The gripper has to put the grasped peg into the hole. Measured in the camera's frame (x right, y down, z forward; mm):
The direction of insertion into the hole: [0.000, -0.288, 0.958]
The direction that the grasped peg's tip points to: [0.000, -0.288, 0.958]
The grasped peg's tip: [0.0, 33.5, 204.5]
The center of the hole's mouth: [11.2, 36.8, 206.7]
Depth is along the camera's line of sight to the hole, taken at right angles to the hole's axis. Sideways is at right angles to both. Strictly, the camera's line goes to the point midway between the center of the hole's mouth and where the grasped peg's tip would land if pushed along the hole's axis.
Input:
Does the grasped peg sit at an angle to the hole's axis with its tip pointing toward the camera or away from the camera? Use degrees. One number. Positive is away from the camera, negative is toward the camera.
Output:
0

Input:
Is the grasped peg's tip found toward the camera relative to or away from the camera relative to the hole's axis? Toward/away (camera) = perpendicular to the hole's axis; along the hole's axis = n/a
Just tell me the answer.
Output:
Toward

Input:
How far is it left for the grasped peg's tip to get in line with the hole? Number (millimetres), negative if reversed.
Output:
-11.0
